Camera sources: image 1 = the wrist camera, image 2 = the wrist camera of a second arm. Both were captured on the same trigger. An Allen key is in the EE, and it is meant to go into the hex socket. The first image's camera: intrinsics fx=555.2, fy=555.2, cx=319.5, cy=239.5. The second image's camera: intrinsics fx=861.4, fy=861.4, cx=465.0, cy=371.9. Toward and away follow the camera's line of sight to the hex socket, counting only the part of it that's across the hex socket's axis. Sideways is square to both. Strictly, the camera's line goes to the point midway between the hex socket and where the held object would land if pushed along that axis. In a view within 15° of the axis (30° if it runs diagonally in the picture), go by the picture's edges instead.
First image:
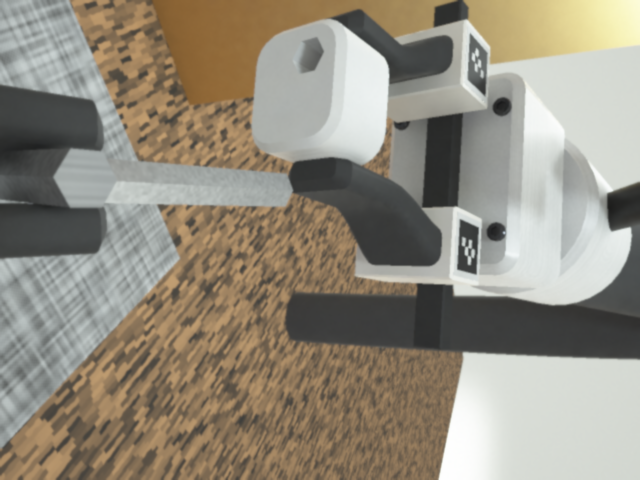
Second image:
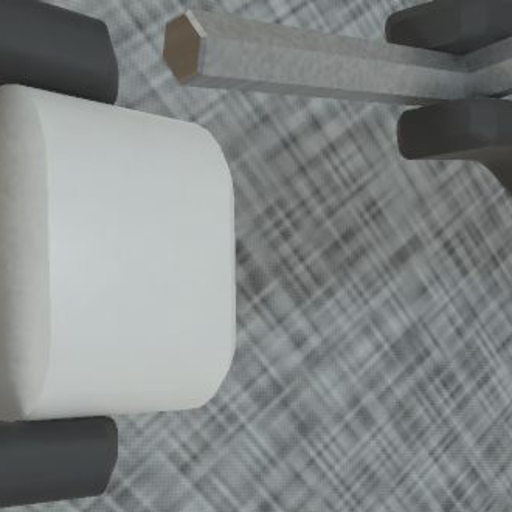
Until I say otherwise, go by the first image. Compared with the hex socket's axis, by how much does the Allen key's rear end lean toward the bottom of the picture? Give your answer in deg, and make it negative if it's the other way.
+10
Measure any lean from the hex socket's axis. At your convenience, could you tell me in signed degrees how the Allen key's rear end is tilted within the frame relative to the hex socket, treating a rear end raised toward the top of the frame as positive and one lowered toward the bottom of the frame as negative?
-10°
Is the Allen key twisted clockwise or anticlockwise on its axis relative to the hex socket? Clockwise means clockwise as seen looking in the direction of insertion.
clockwise
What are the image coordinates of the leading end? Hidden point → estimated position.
(280, 190)
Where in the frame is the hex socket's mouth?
(307, 55)
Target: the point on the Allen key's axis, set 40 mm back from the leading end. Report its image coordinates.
(54, 178)
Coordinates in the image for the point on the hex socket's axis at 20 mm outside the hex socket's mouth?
(228, 4)
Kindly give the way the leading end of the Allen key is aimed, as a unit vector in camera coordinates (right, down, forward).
[0.65, -0.03, 0.76]
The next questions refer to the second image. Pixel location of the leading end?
(181, 47)
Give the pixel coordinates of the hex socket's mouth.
(193, 325)
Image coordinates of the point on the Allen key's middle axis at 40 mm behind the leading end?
(446, 81)
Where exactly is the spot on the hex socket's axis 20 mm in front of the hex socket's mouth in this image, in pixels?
(359, 327)
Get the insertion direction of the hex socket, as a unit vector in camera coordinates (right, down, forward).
[-0.64, 0.03, -0.77]
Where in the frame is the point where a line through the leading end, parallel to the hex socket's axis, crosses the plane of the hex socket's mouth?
(169, 44)
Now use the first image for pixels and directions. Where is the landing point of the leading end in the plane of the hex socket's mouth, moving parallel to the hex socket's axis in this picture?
(284, 191)
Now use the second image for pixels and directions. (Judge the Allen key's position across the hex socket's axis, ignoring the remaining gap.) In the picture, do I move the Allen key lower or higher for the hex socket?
Move it lower in the picture.
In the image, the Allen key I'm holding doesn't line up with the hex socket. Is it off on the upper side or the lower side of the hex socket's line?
upper
